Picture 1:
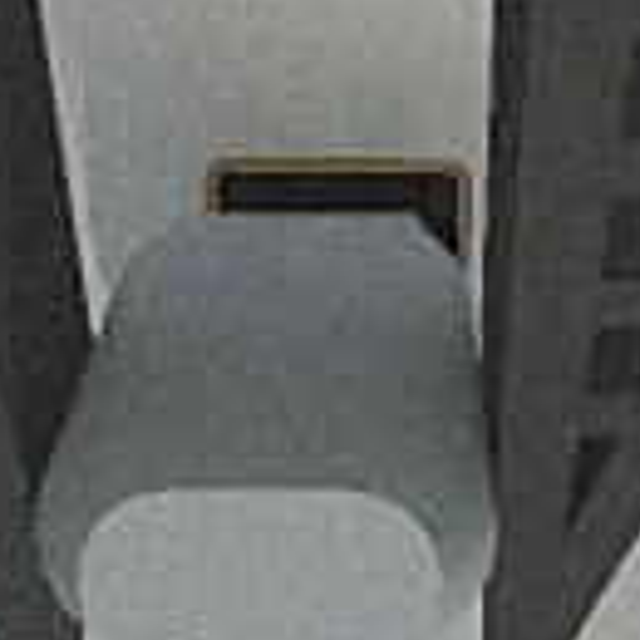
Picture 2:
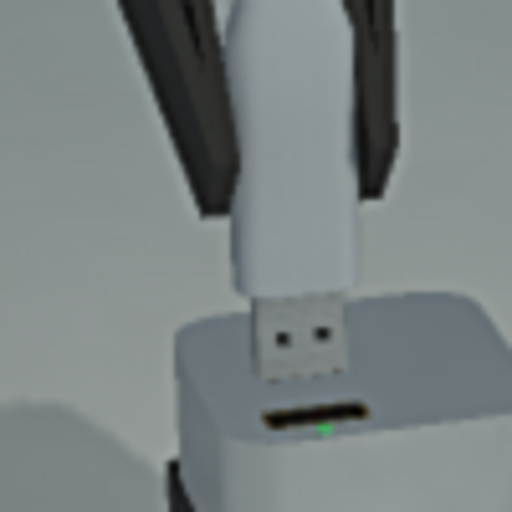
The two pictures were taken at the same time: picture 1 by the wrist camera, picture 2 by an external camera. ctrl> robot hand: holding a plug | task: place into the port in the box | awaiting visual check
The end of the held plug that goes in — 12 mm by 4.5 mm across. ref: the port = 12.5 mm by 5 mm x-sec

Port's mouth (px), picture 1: (338, 220)
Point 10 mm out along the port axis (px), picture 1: (334, 267)
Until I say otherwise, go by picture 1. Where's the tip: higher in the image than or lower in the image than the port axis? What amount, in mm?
0.4 mm lower
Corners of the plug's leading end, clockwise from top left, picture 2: (252, 371), (342, 360), (349, 372), (259, 383)
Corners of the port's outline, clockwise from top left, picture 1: (217, 170), (459, 172), (457, 269), (219, 267)
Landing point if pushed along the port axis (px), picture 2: (302, 418)
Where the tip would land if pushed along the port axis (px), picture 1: (303, 228)
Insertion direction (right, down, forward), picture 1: [0.00, -0.46, 0.89]
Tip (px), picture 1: (300, 259)
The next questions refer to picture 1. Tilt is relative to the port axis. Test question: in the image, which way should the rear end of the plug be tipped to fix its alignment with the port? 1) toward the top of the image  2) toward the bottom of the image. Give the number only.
2
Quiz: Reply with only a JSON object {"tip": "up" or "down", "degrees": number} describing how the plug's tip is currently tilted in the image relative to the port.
{"tip": "down", "degrees": 2}
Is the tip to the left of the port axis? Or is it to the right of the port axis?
Left
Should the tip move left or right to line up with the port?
Right
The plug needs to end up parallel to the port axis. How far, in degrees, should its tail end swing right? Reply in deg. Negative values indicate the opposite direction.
0
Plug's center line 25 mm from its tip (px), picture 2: (293, 191)
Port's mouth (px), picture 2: (315, 415)
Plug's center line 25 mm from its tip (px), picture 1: (284, 385)
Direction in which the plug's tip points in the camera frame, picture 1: [0.00, -0.44, 0.90]
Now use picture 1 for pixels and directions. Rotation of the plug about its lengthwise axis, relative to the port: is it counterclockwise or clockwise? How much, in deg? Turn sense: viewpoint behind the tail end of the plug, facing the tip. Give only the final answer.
1° counterclockwise
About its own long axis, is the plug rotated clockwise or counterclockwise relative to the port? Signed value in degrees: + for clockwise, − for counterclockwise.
-1
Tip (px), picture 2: (301, 371)
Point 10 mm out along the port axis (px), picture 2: (313, 345)
